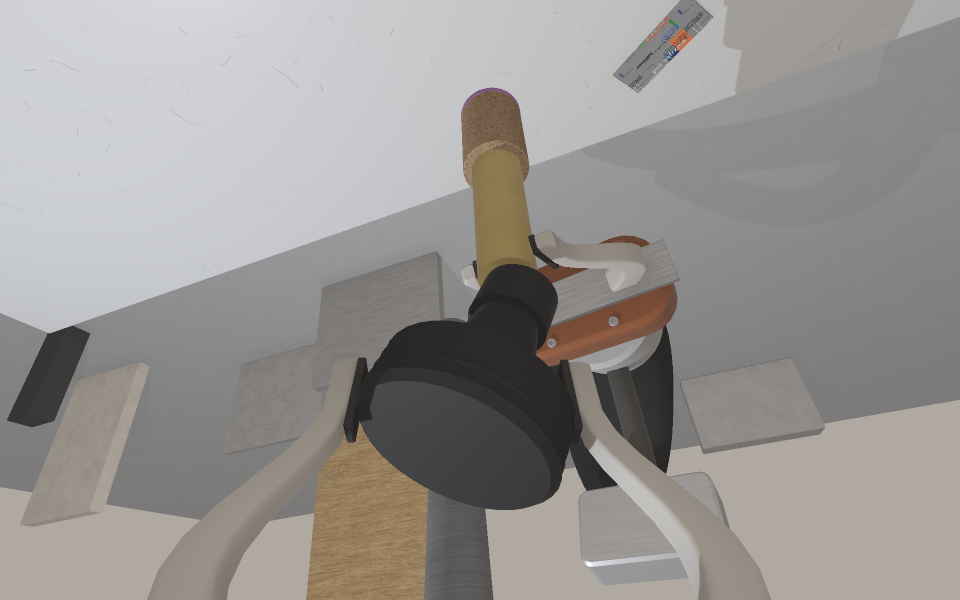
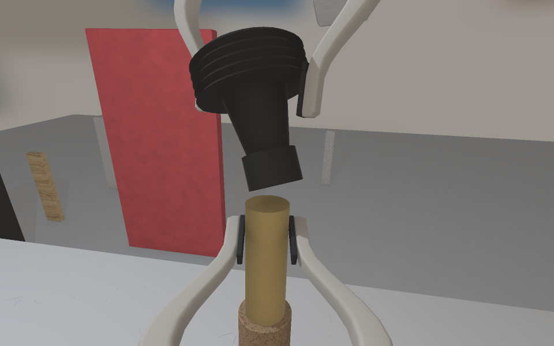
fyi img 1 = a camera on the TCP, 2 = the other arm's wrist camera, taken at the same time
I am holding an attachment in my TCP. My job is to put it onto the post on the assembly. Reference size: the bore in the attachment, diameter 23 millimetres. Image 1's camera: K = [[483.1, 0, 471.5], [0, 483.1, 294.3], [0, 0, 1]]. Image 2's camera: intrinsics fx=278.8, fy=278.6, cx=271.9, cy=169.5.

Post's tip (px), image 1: [507, 278]
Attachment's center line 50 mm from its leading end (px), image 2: [253, 88]
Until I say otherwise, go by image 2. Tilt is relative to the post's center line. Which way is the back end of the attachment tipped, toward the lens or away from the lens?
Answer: Away from the lens
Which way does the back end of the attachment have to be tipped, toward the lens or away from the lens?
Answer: Toward the lens
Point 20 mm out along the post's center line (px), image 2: [268, 164]
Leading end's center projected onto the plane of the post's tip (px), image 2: [275, 203]
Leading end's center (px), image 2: [276, 185]
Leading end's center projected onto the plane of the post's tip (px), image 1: [517, 274]
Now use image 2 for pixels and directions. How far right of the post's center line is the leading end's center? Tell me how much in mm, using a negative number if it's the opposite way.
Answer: 4.1
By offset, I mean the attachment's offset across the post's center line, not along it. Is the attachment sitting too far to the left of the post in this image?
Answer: No
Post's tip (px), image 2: [267, 203]
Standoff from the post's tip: 9.5 mm
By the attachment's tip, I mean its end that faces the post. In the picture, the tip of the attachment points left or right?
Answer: right
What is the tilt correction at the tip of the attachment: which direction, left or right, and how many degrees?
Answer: Left, 15°
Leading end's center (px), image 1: [520, 294]
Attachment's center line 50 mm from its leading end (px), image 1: [470, 404]
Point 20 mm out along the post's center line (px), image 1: [512, 322]
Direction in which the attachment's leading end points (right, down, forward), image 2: [0.23, 0.97, -0.06]
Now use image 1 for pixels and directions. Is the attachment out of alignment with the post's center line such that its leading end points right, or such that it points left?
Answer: Right
